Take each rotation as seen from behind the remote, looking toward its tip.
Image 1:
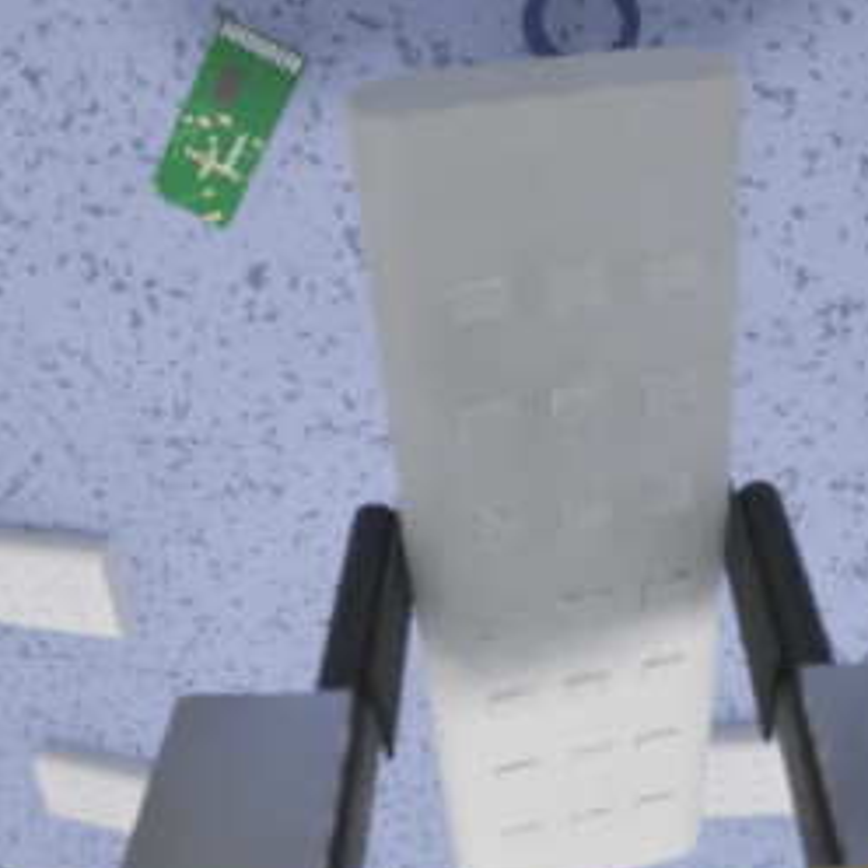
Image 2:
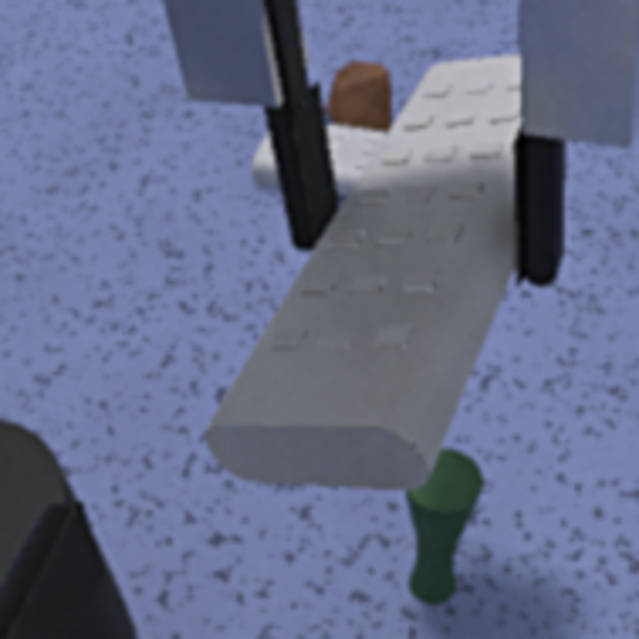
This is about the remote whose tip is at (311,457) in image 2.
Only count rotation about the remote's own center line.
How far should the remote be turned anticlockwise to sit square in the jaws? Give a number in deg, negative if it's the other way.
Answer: 13.5
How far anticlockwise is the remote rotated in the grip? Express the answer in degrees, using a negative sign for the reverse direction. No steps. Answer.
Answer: -13.5
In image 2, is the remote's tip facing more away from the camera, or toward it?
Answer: toward
